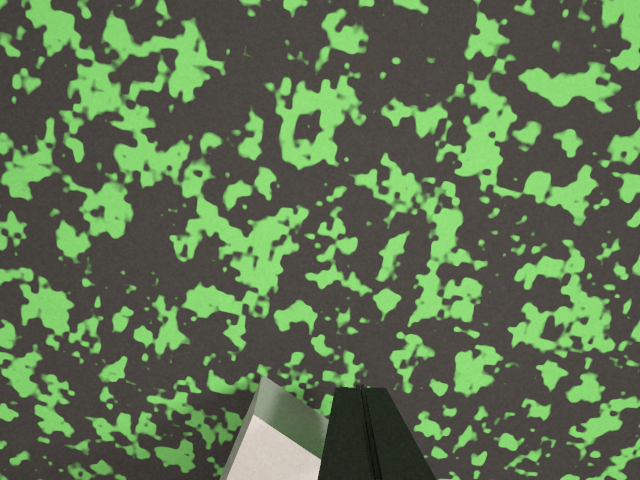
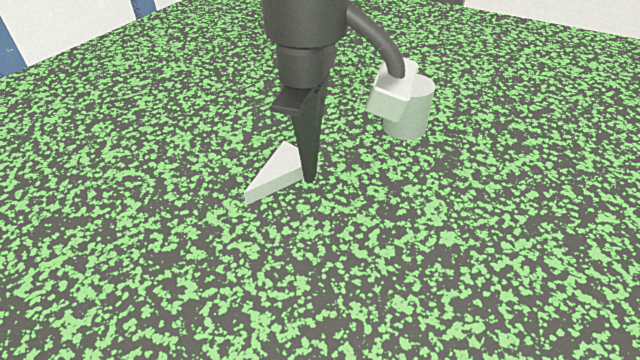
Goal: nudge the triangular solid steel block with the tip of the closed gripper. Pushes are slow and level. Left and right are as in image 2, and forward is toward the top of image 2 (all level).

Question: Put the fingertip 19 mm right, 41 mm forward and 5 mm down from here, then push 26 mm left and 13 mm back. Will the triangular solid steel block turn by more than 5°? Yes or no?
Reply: No
